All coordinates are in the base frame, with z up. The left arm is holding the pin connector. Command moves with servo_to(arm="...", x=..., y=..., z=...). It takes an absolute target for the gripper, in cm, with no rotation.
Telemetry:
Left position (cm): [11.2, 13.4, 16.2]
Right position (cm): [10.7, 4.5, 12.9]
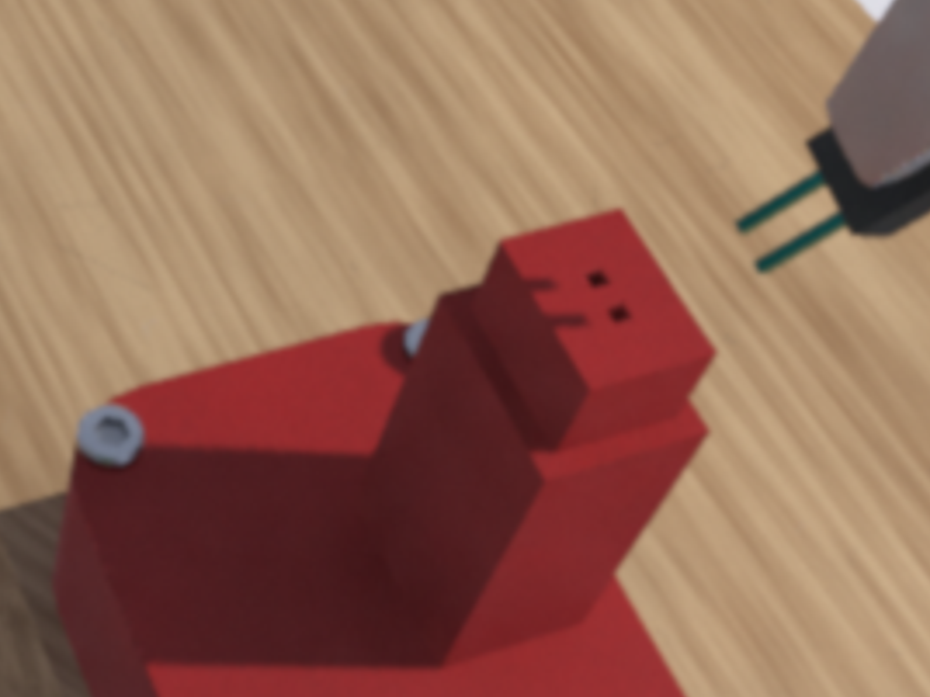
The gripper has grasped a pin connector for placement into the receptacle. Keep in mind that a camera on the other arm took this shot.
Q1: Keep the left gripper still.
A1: servo_to(arm="left", x=11.2, y=13.4, z=16.2)
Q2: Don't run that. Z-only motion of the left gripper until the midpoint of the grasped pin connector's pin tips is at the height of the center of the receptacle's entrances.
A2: servo_to(arm="left", x=11.2, y=13.4, z=15.4)
